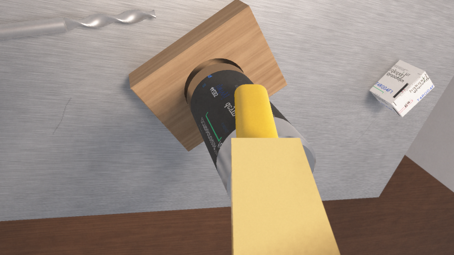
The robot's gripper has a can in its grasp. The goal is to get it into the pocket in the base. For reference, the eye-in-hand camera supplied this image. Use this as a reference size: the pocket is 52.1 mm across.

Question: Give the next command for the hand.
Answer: It's lined up and straight, so push it straight in.
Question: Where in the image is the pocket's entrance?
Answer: (216, 89)
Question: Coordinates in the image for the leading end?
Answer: (217, 93)
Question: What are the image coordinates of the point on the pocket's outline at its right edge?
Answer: (246, 85)
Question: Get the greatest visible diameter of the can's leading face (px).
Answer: 59 px
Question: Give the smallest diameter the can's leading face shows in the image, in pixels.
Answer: 51 px
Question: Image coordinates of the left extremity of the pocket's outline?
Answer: (184, 93)
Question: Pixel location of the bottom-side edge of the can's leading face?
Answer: (218, 118)
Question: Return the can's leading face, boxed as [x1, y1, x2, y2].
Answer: [188, 64, 245, 118]
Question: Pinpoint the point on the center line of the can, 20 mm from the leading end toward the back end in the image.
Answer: (225, 104)
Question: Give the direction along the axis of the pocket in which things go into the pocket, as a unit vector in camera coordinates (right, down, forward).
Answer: [-0.31, -0.52, 0.80]
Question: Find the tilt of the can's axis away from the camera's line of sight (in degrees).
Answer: 31 deg
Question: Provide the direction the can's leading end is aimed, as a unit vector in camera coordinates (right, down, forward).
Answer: [-0.31, -0.52, 0.80]
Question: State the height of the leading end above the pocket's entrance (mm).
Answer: 6.2 mm
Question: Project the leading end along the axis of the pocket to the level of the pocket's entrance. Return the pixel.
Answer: (215, 89)
